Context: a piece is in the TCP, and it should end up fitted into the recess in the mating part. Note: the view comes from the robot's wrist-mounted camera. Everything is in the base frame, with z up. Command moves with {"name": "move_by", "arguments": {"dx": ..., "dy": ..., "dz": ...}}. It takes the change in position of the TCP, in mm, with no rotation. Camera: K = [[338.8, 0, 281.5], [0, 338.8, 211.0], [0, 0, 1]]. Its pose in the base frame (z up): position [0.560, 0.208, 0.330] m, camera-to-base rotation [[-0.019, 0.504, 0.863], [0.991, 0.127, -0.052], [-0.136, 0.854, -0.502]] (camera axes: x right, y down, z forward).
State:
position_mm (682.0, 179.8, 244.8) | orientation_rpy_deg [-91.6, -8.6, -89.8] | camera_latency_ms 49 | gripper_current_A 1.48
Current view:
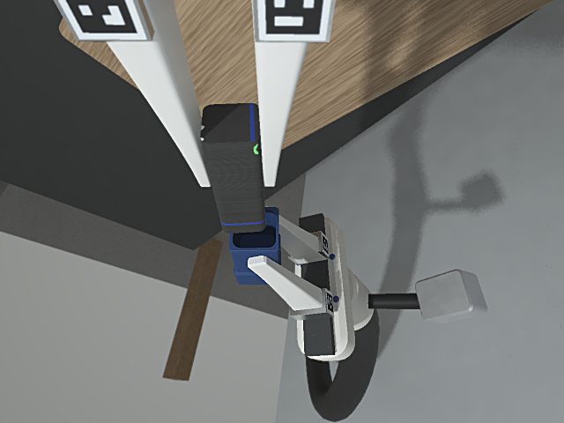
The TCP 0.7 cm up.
{"name": "move_by", "arguments": {"dx": 0.0, "dy": 0.0, "dz": 7.0}}

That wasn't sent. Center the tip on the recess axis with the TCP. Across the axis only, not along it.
{"name": "move_by", "arguments": {"dx": 0.0, "dy": 5.0, "dz": 0.8}}
